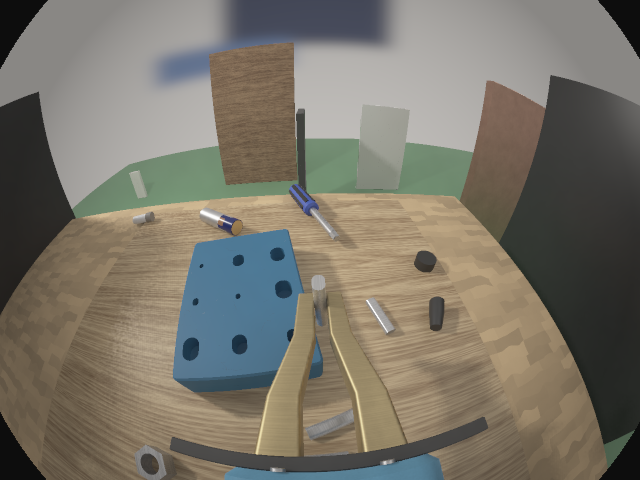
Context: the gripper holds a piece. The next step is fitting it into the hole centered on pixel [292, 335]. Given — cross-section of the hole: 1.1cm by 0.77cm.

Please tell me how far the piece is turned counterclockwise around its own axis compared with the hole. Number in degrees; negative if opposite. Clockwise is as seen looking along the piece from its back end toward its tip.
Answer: -12

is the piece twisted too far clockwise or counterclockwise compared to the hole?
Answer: clockwise

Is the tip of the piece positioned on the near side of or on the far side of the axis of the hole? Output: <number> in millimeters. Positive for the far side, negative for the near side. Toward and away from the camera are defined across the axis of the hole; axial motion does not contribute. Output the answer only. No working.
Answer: 0.6

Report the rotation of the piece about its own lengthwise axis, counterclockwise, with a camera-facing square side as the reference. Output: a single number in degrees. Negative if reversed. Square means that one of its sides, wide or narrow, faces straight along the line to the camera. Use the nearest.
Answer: -2
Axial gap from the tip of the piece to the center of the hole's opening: 17.5 mm
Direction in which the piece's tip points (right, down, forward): [0.05, 0.76, 0.64]
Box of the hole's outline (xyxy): [286, 329, 299, 343]
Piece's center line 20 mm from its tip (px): [320, 300]
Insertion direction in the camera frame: [-0.01, 0.78, 0.62]
